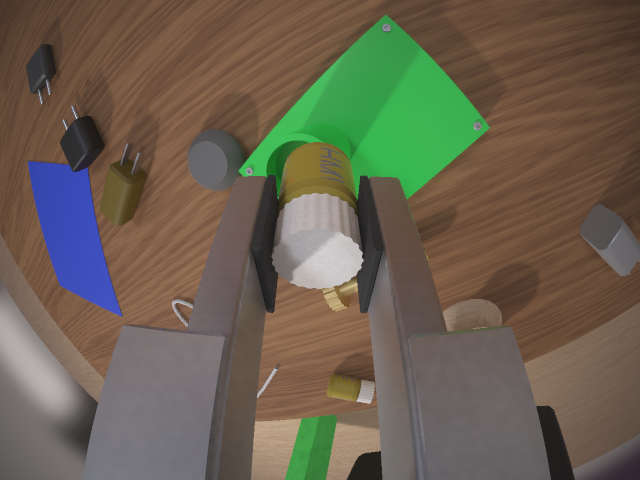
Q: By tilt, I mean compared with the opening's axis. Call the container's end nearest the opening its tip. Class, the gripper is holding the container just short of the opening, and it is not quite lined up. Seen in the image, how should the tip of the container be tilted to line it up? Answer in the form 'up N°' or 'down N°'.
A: down 18°

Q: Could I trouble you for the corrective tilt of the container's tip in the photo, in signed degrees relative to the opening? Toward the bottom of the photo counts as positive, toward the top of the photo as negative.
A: +18°

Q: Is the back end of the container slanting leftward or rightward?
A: It slants rightward.

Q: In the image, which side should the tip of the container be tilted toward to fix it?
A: Right

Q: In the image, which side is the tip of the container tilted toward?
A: Left

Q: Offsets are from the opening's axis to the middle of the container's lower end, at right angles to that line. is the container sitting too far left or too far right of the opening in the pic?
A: too far right

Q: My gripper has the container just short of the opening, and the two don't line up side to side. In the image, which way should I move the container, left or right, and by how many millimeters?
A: Left, 9.0 mm

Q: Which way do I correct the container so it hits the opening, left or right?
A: left

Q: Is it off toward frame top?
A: Yes

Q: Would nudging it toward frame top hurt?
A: Yes
